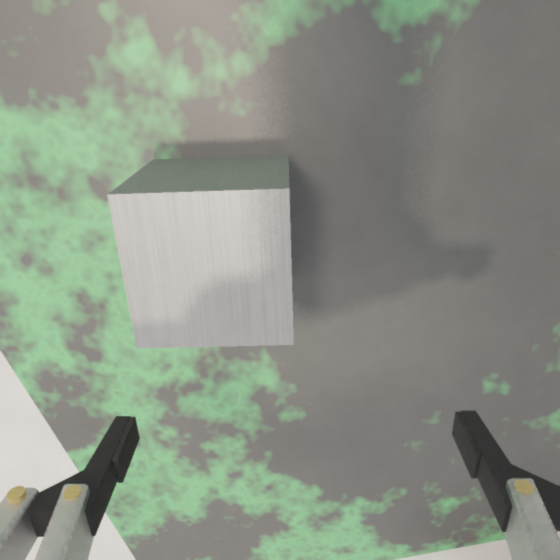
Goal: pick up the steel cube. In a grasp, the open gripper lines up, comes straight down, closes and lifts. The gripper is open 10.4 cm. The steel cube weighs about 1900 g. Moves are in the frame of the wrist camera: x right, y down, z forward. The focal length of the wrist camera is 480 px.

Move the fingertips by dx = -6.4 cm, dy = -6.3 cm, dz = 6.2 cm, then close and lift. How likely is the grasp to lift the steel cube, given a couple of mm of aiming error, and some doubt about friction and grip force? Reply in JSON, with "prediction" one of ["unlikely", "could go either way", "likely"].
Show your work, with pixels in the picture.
Open fingertips: (40, 248) and (265, 243)
Their height above the table: 1.9 cm
Way in: a finger hits the steel cube at (261, 273).
Answer: {"prediction": "unlikely"}

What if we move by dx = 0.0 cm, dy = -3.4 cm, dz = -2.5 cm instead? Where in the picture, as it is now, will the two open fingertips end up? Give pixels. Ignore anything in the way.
(112, 333) and (485, 326)

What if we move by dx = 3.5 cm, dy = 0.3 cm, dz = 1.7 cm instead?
(245, 421) and (531, 417)

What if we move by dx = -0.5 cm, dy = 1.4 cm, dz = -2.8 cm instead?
(91, 509) and (473, 504)

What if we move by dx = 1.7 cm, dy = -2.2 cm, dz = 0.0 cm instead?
(188, 360) and (504, 354)

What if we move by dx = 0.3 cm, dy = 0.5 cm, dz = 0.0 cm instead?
(146, 440) and (461, 436)

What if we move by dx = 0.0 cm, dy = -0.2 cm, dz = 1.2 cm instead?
(147, 412) and (440, 407)
